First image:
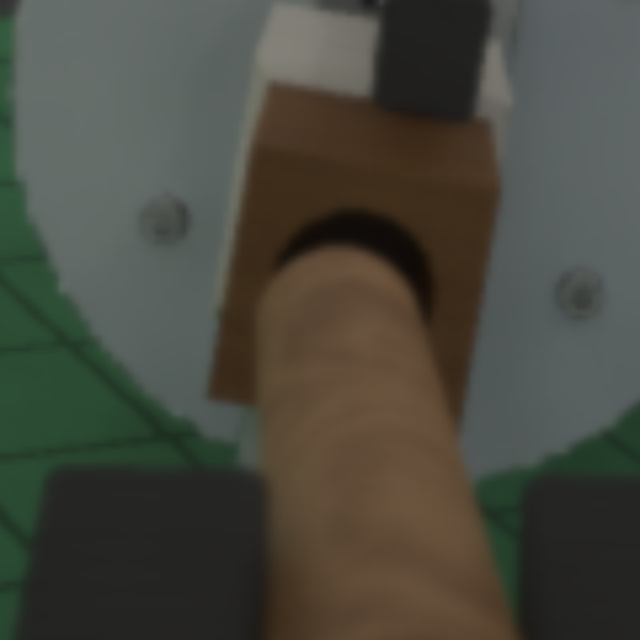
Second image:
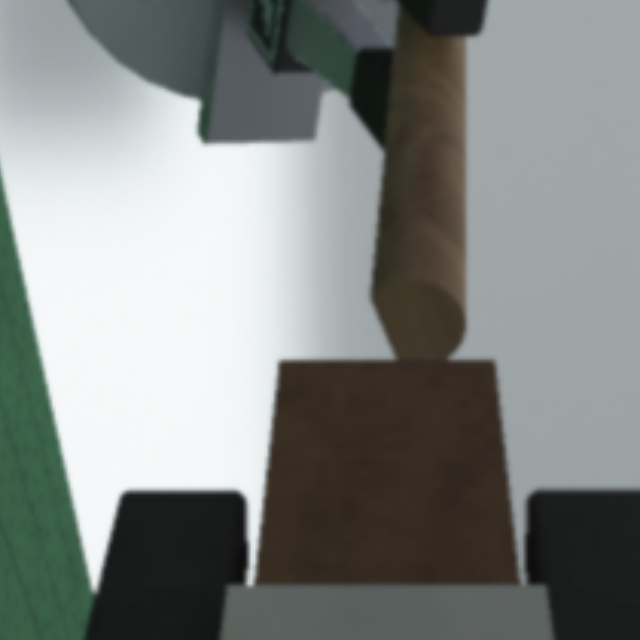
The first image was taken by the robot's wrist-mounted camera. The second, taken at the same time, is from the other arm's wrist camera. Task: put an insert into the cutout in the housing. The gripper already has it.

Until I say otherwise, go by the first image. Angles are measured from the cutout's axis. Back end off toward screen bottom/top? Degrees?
Toward screen top, 2°

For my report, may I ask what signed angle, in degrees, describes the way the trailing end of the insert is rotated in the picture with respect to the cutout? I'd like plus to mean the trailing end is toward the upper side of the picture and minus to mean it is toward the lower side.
+2°

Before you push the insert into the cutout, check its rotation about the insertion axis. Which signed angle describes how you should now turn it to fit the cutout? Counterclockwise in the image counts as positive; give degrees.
+20°

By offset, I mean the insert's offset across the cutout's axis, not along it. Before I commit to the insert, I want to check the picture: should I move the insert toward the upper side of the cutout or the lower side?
Move it toward the lower side in the picture.

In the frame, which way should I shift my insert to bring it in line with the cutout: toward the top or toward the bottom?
bottom

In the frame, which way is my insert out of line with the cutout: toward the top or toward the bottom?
top

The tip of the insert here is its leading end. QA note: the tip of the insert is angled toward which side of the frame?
Left

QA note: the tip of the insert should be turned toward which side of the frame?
Right
